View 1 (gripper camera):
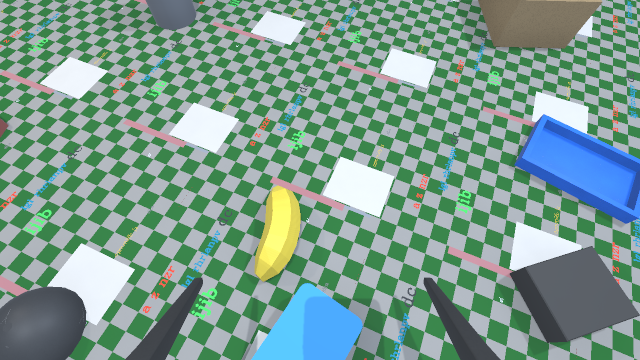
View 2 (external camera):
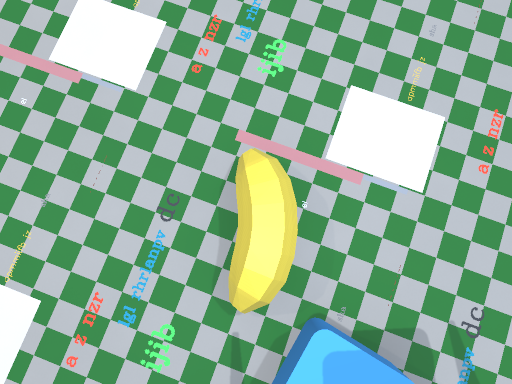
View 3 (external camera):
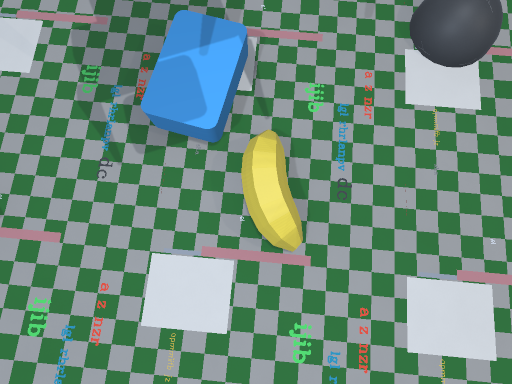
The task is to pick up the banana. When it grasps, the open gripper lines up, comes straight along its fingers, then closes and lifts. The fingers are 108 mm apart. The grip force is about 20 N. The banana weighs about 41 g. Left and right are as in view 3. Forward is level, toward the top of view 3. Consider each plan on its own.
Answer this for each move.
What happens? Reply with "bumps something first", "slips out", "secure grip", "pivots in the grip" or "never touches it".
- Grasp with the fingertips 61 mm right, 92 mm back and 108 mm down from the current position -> slips out
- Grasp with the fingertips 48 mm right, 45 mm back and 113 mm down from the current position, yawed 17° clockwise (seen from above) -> secure grip
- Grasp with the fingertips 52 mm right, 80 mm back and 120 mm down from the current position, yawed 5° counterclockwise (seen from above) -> secure grip
